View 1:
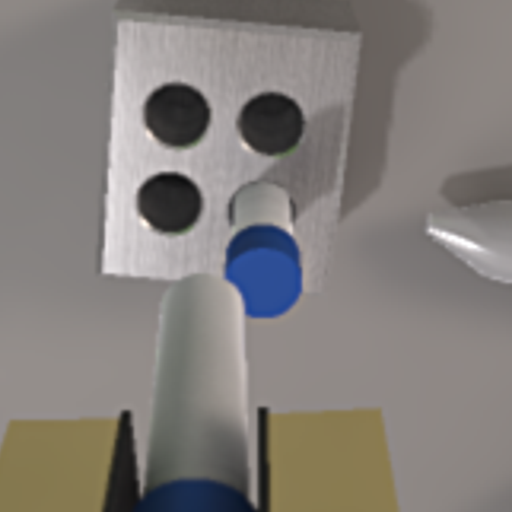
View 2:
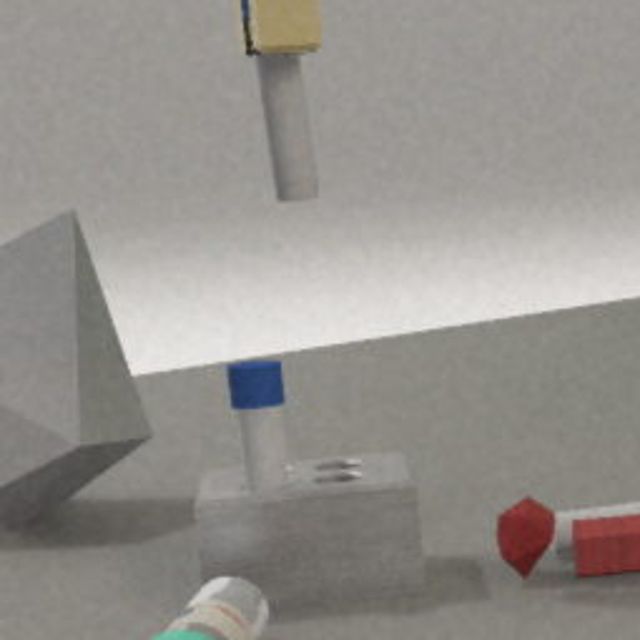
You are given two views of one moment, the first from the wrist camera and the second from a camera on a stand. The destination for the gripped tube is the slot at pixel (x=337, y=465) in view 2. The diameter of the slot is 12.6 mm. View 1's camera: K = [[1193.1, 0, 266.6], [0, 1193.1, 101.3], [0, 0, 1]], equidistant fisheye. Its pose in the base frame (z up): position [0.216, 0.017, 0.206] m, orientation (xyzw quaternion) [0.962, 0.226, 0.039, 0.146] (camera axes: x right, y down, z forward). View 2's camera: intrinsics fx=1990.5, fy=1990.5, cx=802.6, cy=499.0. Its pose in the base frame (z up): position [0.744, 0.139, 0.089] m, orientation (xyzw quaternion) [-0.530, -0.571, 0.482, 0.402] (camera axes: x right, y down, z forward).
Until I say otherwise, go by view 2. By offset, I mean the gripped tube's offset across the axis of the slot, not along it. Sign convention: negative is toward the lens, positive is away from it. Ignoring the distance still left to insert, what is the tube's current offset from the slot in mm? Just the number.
-8.1

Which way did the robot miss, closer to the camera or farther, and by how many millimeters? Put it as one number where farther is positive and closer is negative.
-8.1 mm

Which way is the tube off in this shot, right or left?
It's off to the left.

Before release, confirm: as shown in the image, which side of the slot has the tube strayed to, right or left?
Left

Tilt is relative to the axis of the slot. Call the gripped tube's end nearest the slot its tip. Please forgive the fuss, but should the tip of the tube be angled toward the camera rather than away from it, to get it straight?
Yes

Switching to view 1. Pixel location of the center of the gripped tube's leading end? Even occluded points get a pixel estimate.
[202, 306]

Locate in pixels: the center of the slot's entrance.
[176, 116]

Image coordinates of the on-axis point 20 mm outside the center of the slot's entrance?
[169, 151]

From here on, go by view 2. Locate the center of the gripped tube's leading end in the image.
[298, 199]

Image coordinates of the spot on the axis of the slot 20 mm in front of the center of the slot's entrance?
[329, 392]

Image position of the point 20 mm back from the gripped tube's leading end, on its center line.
[286, 121]

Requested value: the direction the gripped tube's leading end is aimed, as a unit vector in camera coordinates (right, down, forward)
[0.09, 0.96, 0.25]

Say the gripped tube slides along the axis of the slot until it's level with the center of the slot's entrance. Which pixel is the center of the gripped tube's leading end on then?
[327, 471]

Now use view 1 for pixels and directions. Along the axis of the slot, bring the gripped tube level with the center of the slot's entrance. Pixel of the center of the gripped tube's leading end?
[217, 133]
